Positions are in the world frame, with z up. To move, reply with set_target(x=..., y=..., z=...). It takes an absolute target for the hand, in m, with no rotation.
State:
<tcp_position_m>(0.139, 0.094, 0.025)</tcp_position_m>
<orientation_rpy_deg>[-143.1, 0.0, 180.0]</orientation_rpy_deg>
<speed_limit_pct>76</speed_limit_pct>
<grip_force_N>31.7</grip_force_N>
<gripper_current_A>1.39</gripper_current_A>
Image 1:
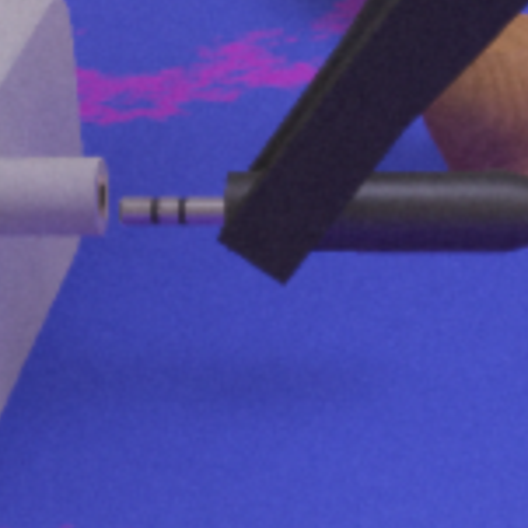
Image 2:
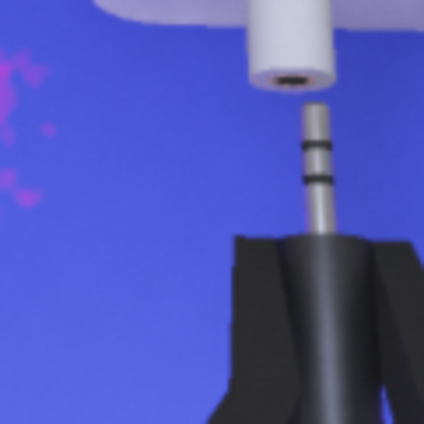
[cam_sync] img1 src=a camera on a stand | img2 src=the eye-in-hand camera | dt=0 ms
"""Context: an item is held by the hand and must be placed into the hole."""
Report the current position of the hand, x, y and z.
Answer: (0.139, 0.094, 0.025)

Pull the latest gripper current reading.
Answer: 1.39 A
